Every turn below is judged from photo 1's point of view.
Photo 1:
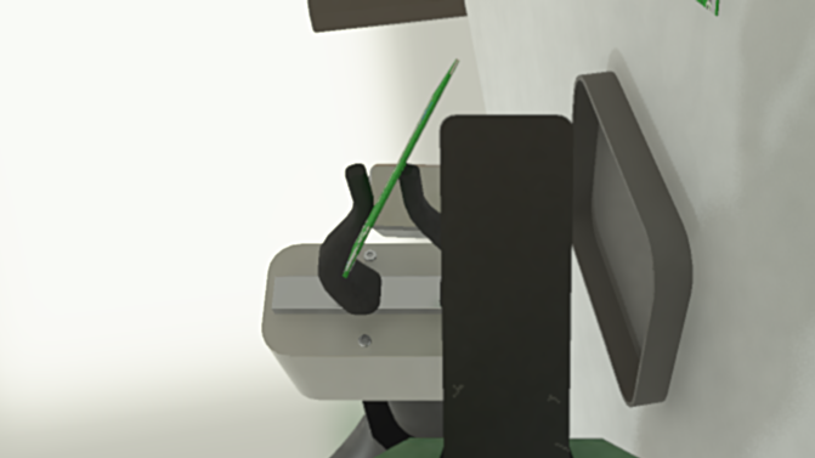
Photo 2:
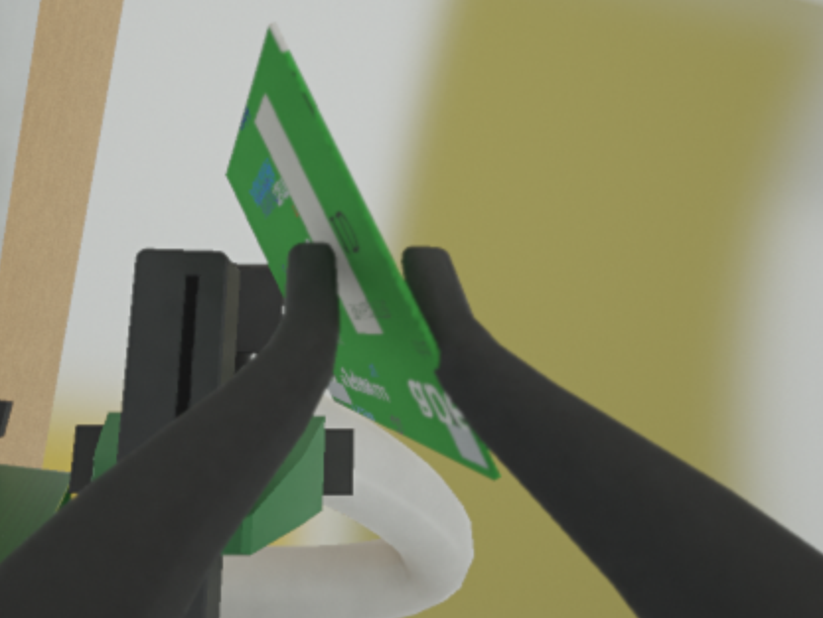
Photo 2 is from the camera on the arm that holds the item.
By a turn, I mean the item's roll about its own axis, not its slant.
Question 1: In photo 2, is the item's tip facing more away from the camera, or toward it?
away
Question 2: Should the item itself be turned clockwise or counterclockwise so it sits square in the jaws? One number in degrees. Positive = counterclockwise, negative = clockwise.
28.6
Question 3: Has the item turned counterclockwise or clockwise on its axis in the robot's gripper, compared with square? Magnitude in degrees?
clockwise, 28.6 deg
